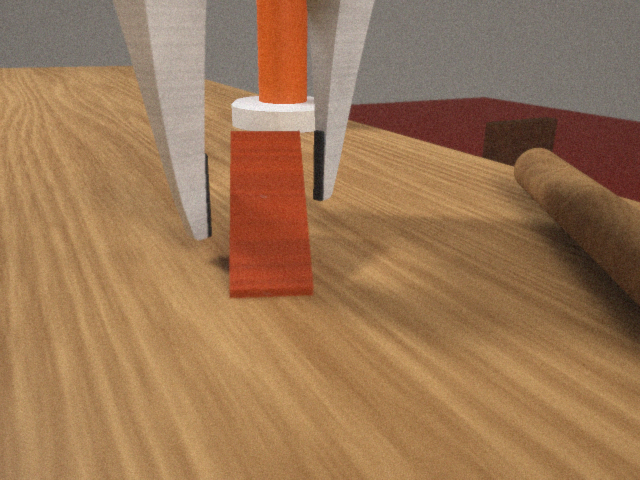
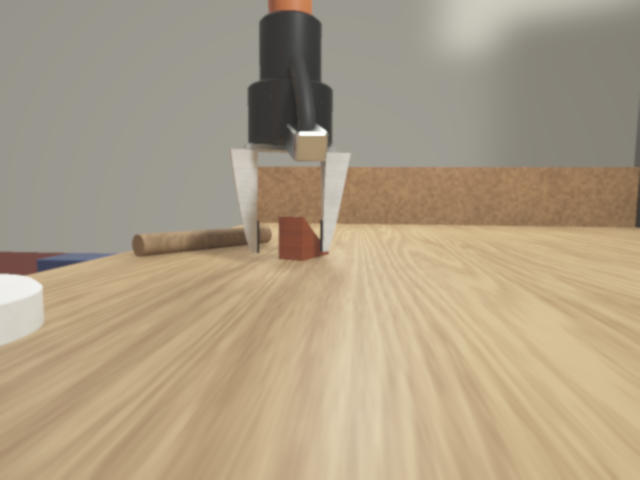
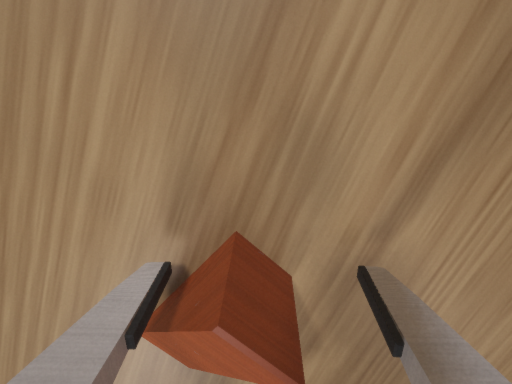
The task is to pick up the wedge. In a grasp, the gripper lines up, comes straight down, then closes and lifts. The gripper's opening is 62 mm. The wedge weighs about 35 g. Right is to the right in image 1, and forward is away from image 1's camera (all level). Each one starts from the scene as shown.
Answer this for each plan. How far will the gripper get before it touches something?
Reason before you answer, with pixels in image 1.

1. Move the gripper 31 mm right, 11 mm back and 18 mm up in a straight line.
Path of the gripper's tip: (267, 216) to (342, 183)
Height above the table: 8 mm to 25 mm
After 10 mm, a finger hits the wedge at (232, 226).
Answer: About 10 mm

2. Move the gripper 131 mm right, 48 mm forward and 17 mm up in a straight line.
Path of the gripper's tip: (267, 216) to (542, 157)
Height above the table: 8 mm to 24 mm
After 9 mm, a finger hits the wedge at (233, 230).
Answer: About 9 mm
